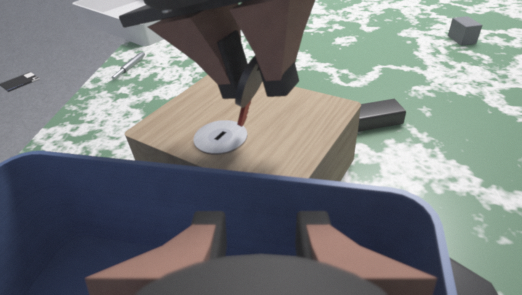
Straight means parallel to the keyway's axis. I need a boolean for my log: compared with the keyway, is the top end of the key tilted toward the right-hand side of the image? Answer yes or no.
yes
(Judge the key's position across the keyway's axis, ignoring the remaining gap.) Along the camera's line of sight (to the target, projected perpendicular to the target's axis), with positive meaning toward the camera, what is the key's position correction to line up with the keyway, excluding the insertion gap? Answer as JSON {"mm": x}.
{"mm": -2.0}
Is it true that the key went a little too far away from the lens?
No
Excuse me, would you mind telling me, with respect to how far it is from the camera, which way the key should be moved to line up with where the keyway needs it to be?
Farther from the camera
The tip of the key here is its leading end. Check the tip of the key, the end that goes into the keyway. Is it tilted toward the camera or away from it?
Away from it
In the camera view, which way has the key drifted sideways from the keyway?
To the right
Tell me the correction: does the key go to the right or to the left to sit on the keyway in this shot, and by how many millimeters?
To the left, 12.3 millimeters
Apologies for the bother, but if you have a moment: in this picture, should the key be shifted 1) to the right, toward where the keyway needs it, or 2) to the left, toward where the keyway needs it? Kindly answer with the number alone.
2
